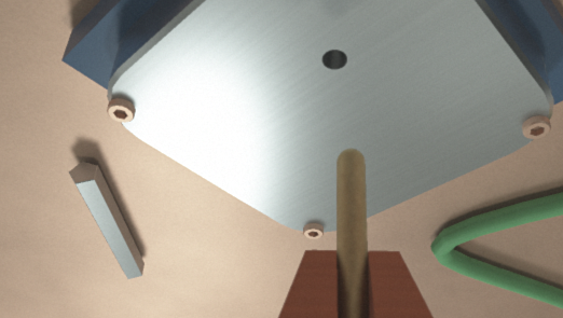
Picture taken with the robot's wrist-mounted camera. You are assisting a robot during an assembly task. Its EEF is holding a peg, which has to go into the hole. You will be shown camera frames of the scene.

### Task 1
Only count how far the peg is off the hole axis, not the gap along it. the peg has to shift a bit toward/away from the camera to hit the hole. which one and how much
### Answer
away, 3.1 mm
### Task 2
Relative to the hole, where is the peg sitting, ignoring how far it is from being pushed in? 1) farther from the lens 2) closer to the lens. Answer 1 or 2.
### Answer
2
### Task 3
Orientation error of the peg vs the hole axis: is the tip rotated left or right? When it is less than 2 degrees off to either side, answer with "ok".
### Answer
ok
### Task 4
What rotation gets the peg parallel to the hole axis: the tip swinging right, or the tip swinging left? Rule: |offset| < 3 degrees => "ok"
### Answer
ok
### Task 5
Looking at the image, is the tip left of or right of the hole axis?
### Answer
right
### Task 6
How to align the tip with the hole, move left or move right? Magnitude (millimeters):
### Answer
2.5 mm left
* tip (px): (350, 151)
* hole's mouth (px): (334, 59)
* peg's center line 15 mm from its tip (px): (351, 241)
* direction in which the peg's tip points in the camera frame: [0.02, -0.86, 0.51]
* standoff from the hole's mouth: 22.6 mm
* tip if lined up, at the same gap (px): (333, 166)
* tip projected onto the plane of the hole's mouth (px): (349, 44)
